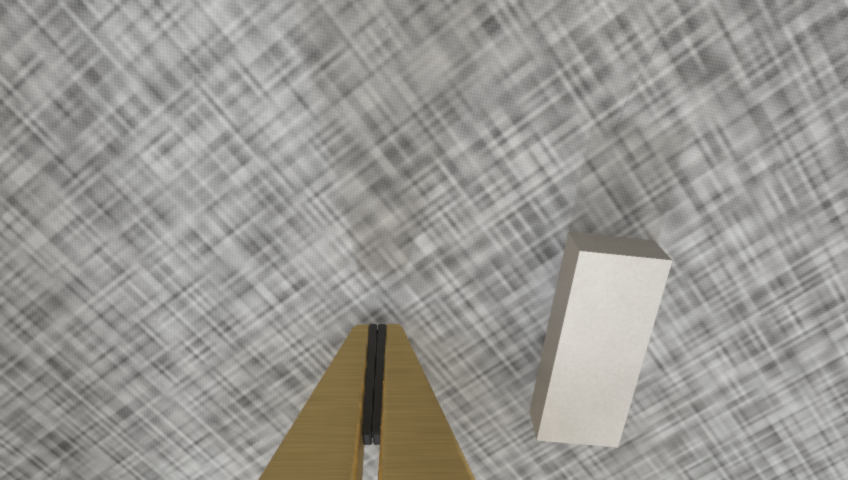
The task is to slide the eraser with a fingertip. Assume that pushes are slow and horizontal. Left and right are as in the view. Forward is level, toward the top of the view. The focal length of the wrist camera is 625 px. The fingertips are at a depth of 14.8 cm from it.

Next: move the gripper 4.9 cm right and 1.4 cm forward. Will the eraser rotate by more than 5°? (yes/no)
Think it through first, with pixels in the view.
The push goes from (378, 329) to (592, 275).
In the view, it goes mostly right.
The center of mass is at (594, 343).
The push's line passes above the center of mass.
Pushing right, above the center of mass, turns it clockwise.
Answer: yes
